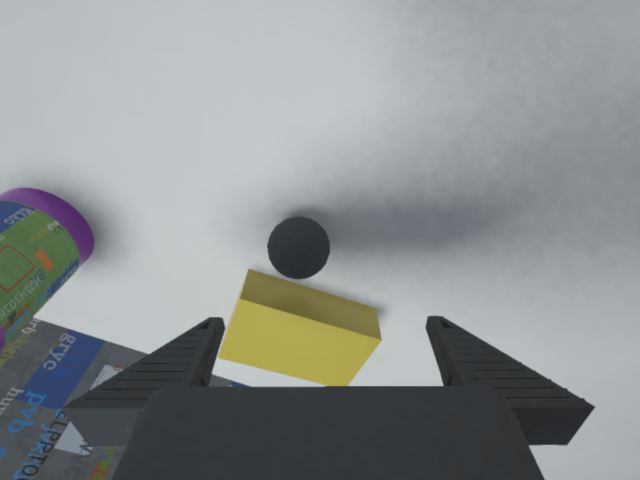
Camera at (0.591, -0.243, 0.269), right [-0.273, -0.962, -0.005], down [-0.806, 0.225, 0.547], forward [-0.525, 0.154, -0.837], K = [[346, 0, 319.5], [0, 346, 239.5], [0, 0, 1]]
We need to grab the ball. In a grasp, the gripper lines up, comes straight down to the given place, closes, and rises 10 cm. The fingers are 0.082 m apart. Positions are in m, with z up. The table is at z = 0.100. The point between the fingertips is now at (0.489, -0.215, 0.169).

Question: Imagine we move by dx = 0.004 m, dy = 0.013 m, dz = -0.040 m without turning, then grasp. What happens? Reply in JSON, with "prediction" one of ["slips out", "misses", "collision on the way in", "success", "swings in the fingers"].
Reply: {"prediction": "slips out"}

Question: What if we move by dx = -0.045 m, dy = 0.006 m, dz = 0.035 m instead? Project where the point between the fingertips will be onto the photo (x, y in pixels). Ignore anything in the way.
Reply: (342, 469)
